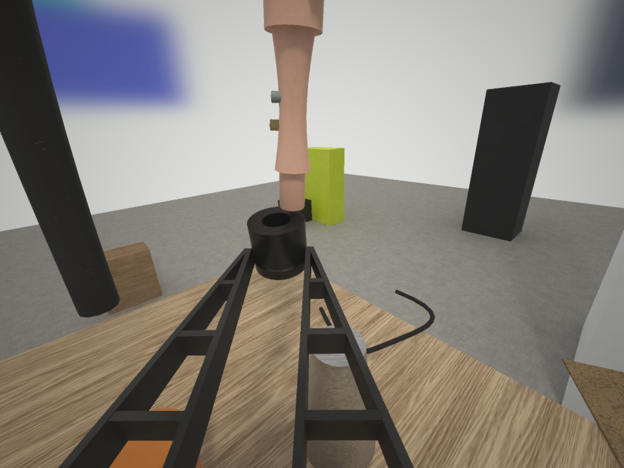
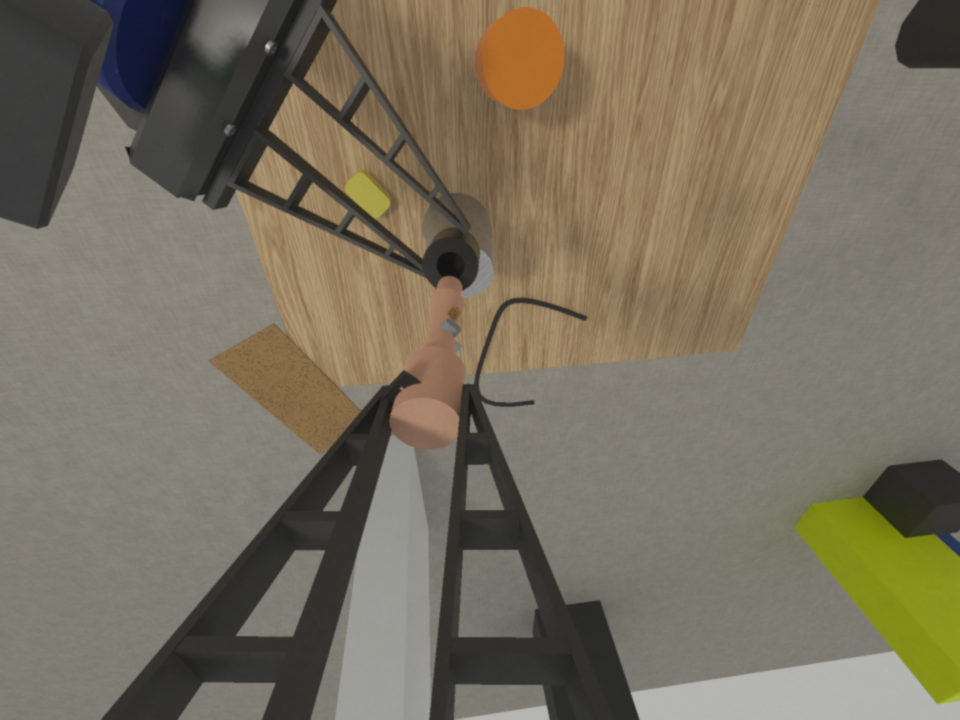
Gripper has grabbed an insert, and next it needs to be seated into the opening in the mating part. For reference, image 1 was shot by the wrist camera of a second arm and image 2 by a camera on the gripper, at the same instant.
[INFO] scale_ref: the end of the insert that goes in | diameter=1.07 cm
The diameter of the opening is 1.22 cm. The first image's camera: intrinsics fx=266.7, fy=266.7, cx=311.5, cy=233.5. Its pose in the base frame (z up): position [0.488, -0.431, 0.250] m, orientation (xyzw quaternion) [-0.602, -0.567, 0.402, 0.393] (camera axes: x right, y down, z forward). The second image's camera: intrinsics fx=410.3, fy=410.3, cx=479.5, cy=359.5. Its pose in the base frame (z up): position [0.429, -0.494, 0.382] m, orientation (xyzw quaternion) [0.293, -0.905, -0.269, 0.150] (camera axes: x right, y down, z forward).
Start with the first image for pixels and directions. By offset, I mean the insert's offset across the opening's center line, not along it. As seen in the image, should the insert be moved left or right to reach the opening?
Left
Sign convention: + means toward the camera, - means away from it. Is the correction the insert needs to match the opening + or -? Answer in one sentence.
The correction is +.
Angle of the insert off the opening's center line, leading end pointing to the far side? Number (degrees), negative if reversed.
-4
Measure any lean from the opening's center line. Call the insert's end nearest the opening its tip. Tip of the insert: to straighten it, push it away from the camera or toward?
Away
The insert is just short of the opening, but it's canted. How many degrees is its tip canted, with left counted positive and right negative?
+6°
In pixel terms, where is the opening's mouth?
[276, 219]
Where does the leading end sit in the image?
[292, 206]
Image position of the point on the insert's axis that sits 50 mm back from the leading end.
[293, 70]
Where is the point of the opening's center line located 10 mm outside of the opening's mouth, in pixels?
[273, 197]
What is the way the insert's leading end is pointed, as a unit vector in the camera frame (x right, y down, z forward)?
[-0.04, 0.89, 0.46]
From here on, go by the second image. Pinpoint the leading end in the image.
[449, 287]
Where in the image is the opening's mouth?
[450, 265]
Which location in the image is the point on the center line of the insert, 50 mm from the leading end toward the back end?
[438, 351]
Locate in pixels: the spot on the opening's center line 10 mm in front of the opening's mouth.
[448, 272]
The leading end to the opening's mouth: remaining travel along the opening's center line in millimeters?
3.1 mm
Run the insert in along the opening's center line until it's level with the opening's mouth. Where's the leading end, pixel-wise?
[450, 285]
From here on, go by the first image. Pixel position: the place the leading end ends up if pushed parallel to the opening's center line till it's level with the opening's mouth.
[292, 213]
